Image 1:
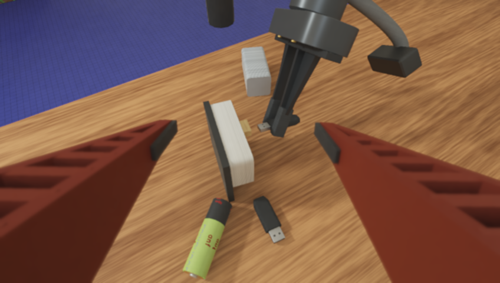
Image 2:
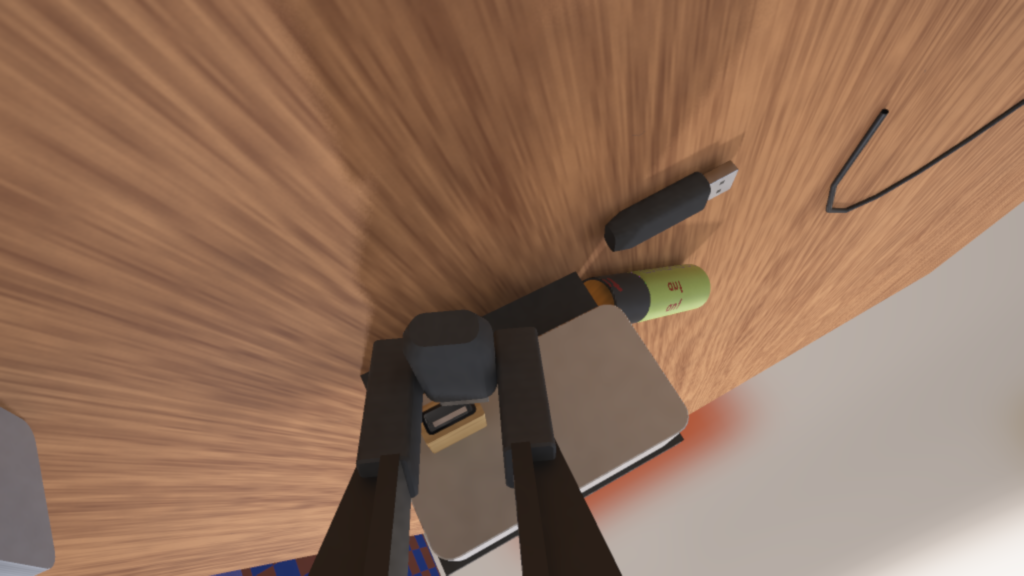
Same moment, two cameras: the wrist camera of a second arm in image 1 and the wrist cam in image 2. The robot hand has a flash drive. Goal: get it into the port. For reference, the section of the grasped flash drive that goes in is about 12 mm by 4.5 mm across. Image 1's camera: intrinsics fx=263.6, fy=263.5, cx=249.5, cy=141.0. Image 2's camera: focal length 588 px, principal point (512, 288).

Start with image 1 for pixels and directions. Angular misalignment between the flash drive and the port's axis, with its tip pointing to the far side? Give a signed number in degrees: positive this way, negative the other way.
0.2

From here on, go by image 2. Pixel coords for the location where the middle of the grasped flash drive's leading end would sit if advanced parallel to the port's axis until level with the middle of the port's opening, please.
(467, 405)

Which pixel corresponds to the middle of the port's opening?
(448, 412)

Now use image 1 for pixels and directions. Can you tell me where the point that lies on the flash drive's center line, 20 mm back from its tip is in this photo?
(275, 124)

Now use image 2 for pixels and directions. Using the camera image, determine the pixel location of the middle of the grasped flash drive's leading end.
(464, 395)

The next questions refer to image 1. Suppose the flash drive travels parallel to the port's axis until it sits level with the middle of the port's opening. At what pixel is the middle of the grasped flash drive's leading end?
(250, 130)

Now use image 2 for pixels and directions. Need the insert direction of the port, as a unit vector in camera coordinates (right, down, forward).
[0.01, 0.43, 0.90]

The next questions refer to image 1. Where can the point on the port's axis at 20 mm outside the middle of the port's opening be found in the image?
(265, 123)

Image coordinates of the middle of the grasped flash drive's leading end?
(258, 128)

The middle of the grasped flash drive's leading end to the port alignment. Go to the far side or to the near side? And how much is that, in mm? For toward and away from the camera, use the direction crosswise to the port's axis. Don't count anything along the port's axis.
3.8 mm to the far side

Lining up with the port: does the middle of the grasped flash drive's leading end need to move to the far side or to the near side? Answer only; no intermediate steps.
Far side

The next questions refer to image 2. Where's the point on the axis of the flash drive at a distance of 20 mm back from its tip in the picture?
(457, 372)

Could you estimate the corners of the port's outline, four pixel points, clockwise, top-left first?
(423, 415), (465, 394), (473, 410), (430, 432)

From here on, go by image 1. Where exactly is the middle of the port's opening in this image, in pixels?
(249, 127)

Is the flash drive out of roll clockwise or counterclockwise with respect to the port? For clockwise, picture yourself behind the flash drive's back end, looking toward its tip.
Clockwise

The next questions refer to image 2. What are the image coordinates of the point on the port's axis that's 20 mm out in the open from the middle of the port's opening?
(439, 392)

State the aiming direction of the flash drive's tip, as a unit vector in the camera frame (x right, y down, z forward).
[0.01, 0.42, 0.91]

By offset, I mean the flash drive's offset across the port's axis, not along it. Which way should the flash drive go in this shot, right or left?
It should go left.
